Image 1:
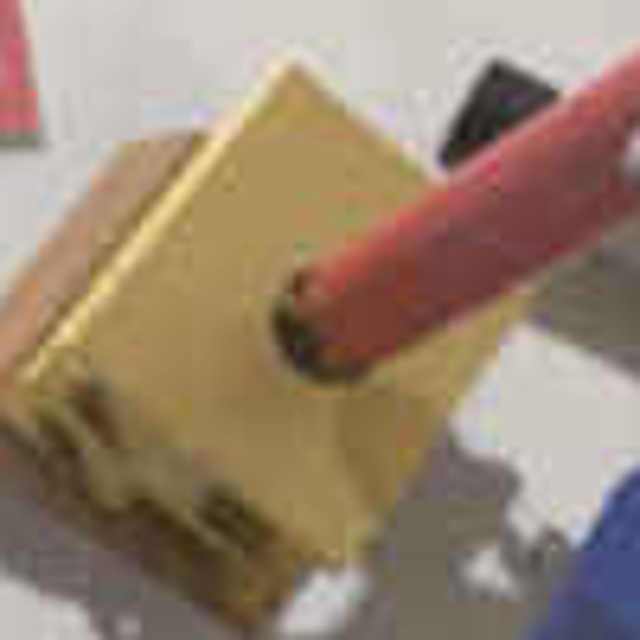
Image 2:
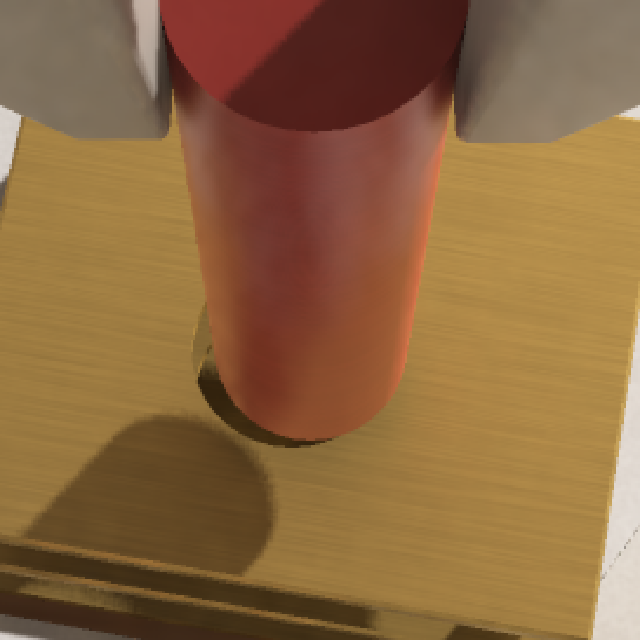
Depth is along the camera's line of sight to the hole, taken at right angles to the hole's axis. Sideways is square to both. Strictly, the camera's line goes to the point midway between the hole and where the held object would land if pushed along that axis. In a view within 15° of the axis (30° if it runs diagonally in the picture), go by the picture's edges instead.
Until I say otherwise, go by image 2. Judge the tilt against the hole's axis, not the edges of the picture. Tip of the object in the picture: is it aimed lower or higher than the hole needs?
higher

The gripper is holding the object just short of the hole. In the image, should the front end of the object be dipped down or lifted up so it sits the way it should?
down

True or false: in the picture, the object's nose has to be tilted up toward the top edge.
False

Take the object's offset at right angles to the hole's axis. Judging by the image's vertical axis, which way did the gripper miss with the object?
Down

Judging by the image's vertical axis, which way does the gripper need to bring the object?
Up

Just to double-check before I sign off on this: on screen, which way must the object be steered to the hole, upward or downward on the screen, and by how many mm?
Upward, 1 mm

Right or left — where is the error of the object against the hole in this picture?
Right

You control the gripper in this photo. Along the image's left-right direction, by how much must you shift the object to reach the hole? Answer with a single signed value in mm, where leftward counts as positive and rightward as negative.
+1 mm

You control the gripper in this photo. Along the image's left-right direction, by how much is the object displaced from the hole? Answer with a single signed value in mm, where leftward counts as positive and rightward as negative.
-1 mm
